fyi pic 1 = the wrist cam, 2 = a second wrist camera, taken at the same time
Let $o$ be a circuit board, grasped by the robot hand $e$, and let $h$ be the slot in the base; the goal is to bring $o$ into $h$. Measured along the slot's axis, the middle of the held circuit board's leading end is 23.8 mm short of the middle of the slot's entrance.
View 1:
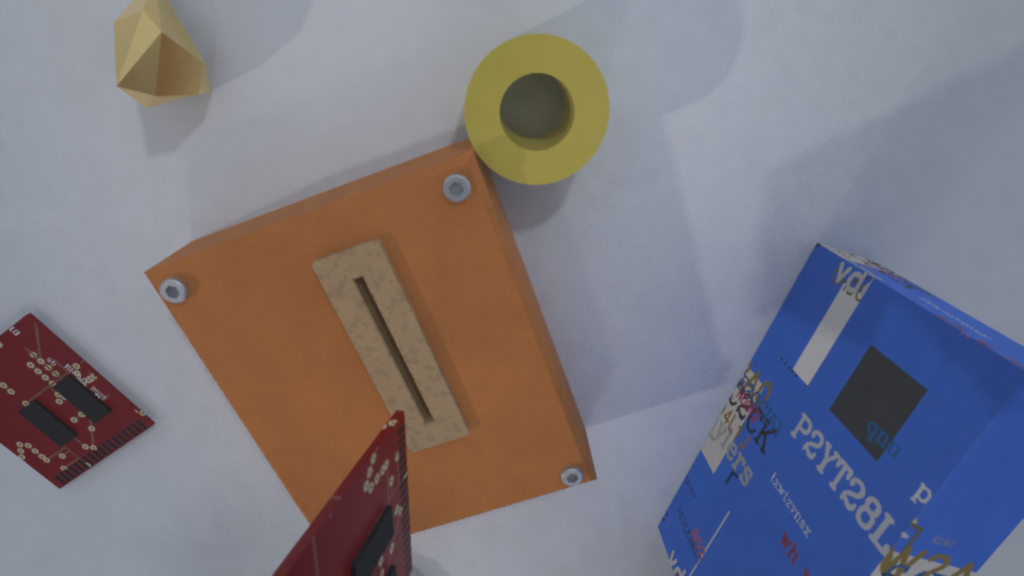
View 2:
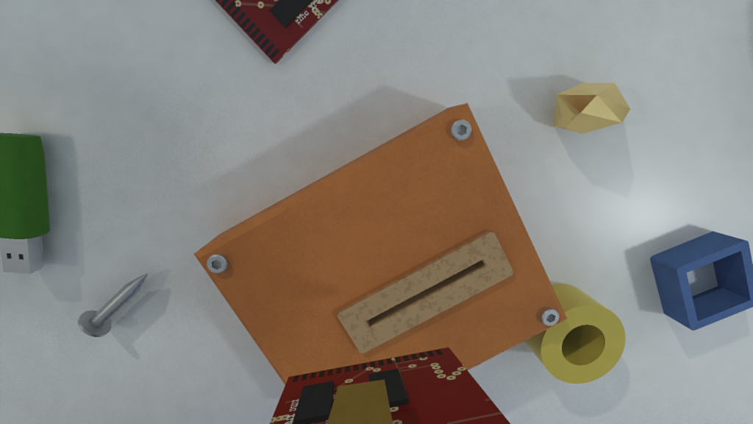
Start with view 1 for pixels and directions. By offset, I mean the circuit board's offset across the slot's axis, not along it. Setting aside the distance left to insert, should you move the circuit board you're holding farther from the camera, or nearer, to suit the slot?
Nearer
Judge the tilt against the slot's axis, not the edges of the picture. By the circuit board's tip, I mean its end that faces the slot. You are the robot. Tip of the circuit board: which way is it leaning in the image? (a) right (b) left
a
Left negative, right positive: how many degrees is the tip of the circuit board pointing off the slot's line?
14.0°
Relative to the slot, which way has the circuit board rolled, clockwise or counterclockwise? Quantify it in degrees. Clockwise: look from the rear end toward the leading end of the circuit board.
clockwise, 20.6 deg
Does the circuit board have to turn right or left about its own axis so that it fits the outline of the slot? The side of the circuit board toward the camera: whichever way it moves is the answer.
left
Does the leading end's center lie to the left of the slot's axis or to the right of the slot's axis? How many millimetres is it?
right, 9 mm
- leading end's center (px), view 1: (405, 493)
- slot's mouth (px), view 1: (395, 354)
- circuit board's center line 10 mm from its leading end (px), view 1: (384, 529)
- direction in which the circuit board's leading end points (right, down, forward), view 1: [0.21, -0.33, 0.92]
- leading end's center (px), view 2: (370, 364)
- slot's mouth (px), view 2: (425, 294)
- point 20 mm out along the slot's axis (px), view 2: (440, 327)
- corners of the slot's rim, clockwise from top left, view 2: (366, 321), (482, 260), (485, 266), (369, 327)
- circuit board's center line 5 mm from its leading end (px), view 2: (371, 372)
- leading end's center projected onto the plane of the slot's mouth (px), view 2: (367, 317)
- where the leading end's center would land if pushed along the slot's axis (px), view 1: (419, 422)
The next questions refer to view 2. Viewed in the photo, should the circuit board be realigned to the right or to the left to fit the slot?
Right
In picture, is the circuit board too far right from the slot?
No
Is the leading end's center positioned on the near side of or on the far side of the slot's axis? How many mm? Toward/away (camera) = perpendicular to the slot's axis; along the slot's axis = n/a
far side, 3 mm
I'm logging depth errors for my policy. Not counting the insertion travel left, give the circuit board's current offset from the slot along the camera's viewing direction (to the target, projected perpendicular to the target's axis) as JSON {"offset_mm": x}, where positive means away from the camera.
{"offset_mm": 3}
